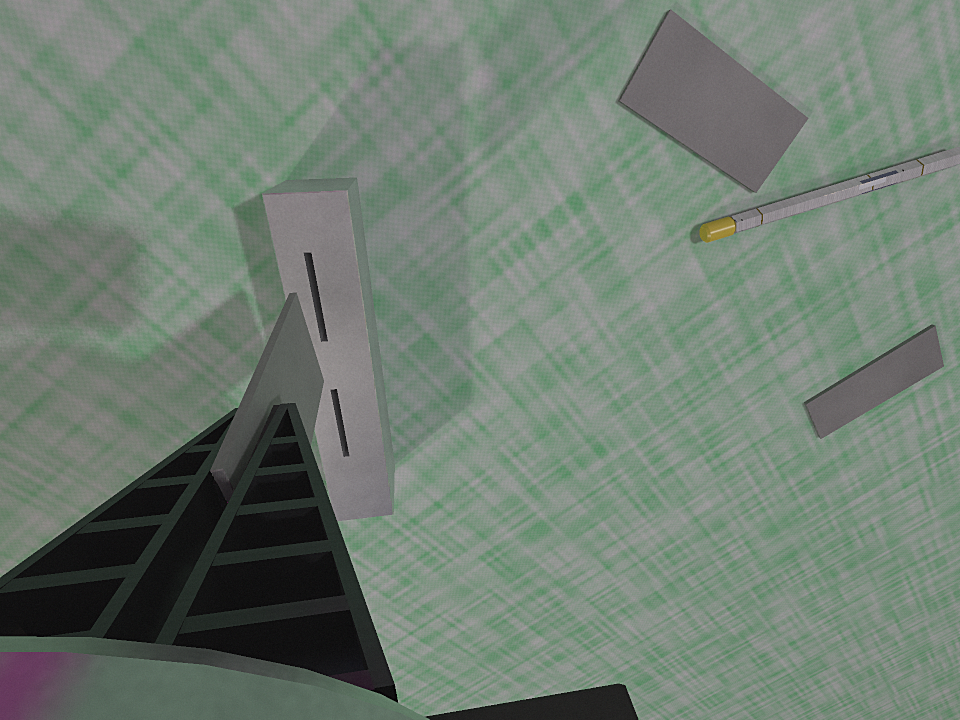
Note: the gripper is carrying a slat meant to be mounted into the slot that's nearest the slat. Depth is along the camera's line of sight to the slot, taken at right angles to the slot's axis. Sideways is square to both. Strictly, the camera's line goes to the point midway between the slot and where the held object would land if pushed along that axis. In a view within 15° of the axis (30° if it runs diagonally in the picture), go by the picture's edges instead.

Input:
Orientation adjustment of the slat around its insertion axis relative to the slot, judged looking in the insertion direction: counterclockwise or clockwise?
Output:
clockwise

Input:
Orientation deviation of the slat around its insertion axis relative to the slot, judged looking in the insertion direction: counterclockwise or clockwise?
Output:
counterclockwise

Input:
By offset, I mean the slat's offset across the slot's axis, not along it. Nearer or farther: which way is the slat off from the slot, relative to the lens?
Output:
Farther

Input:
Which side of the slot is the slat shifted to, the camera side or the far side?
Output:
The far side, 5.7 mm.

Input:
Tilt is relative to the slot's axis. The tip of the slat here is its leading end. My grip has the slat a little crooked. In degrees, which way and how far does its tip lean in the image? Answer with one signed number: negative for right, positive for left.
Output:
3°

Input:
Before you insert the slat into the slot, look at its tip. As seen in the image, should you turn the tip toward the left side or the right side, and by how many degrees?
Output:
The right side, 3 degrees

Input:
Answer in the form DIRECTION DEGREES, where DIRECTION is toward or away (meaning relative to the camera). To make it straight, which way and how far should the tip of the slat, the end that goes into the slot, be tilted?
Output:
away 2

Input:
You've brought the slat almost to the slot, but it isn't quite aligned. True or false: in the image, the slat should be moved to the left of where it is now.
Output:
True

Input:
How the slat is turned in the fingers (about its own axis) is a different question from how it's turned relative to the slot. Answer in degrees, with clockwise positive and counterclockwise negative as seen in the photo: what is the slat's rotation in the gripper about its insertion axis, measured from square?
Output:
-4°

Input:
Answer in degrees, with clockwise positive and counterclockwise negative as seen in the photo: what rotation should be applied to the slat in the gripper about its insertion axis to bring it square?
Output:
+4°
